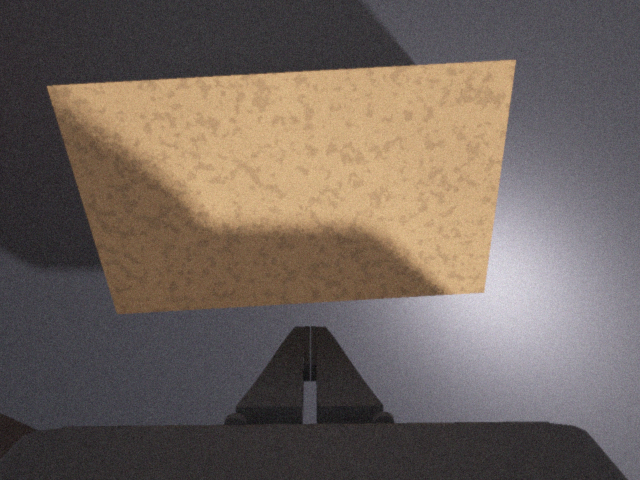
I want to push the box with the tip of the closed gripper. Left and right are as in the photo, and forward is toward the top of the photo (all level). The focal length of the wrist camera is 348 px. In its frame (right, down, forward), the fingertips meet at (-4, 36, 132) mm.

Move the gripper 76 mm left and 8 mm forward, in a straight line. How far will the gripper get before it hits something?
All the way
